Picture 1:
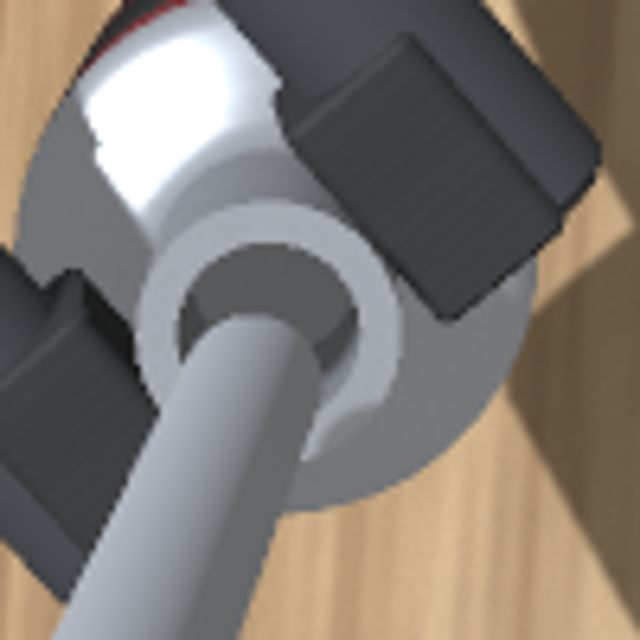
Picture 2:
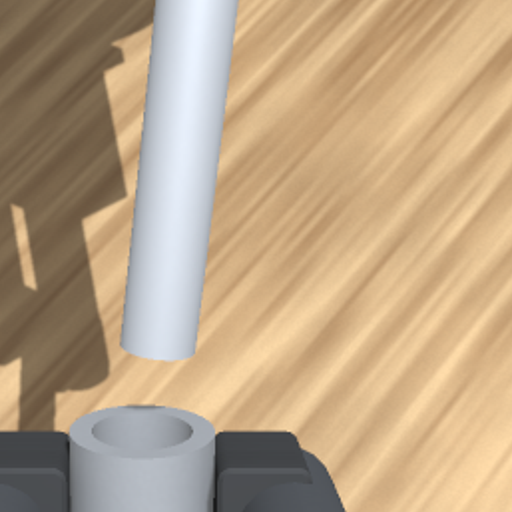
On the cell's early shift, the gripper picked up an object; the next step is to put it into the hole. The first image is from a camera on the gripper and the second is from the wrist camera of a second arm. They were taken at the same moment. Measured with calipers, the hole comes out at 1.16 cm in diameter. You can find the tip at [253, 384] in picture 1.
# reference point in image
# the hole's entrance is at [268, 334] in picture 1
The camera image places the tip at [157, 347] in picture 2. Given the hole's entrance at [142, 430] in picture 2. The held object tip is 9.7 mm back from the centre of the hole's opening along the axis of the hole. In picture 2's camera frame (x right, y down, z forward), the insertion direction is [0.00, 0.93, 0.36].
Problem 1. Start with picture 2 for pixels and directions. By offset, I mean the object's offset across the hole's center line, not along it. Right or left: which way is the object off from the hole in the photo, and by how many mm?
Right, 1.7 mm

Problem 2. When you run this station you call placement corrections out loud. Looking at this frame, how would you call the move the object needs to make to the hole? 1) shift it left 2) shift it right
1

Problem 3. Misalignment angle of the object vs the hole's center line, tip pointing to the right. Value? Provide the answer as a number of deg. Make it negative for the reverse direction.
-6

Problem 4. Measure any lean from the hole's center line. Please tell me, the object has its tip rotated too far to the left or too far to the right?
Too far to the left.

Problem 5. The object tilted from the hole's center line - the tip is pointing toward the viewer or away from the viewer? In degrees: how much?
0°

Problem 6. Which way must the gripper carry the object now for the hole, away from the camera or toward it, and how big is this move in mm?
Toward the camera, 0.7 mm.

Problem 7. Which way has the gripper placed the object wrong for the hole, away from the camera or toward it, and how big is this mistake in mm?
Away from the camera, 0.7 mm.
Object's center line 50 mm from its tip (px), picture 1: [164, 597]
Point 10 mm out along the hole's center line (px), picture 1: [266, 357]
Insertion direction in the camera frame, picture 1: [0.06, -0.24, 0.97]
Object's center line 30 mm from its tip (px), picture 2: [188, 78]
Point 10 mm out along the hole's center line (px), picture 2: [142, 347]
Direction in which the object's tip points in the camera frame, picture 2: [-0.10, 0.93, 0.36]
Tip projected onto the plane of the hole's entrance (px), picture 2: [156, 428]
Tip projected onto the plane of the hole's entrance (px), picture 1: [255, 360]

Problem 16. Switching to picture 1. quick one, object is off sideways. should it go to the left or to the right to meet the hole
to the right

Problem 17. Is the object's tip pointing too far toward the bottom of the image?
No

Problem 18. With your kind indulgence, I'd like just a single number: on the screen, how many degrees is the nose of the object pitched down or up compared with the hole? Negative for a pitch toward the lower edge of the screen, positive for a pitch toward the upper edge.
+4°
